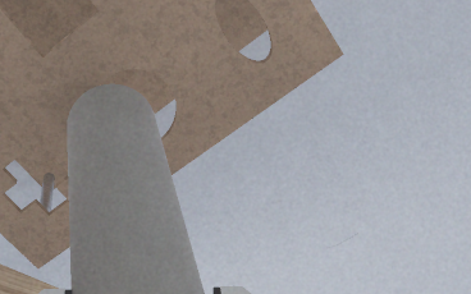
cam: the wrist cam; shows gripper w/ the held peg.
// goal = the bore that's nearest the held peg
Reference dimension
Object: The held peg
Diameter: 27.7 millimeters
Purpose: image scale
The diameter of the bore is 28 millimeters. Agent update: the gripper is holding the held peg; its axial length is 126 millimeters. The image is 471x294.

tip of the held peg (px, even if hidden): [111, 124]
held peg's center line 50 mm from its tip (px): [122, 202]
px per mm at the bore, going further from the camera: 2.9
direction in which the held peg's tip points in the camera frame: [-0.08, -0.58, 0.81]
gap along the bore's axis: 10 mm
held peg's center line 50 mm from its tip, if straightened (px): [112, 202]
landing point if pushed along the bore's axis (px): [110, 112]
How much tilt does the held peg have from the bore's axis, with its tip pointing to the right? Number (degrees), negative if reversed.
-3
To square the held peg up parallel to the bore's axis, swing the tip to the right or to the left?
right
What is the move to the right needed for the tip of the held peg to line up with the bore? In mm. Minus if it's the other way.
7
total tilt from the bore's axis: 3 degrees
